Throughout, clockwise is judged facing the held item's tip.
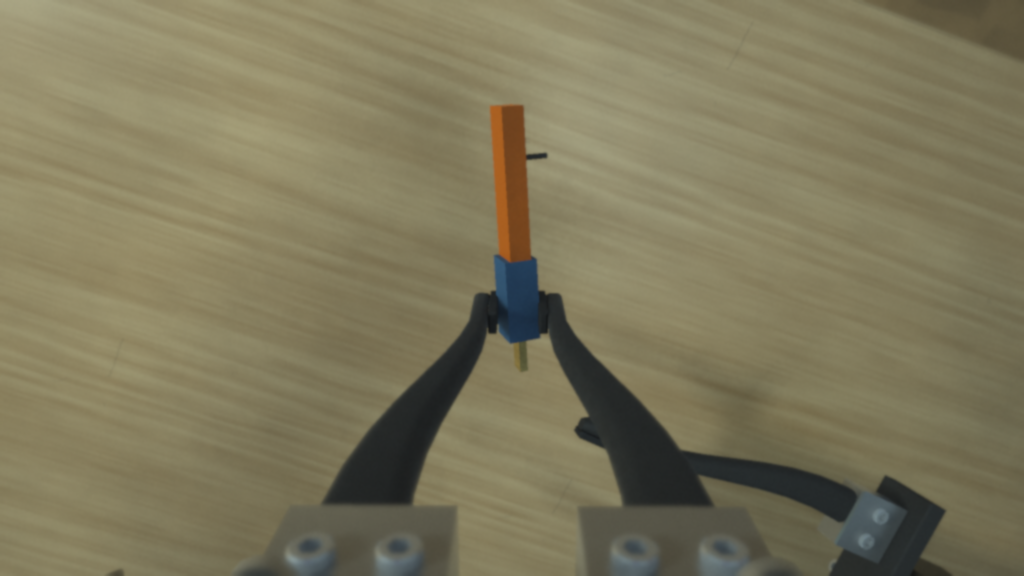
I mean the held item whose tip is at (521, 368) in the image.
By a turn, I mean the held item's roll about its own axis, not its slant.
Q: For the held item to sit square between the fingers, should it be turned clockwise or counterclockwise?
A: Counterclockwise
